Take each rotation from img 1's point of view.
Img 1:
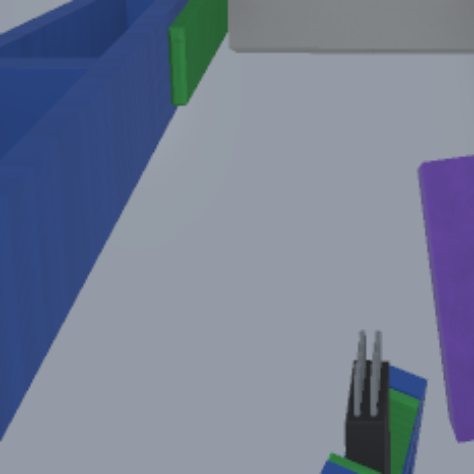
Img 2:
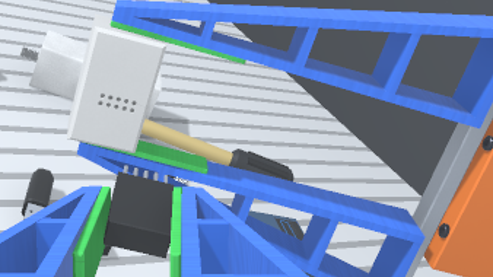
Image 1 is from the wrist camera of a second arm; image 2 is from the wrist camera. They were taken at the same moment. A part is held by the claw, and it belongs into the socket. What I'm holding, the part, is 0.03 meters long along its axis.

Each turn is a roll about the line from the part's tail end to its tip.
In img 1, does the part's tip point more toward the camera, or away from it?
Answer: toward
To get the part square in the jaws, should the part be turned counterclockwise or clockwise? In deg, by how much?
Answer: clockwise, 14.8°
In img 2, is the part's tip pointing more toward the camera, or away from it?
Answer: away
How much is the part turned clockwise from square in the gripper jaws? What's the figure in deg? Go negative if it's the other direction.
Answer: -14.8
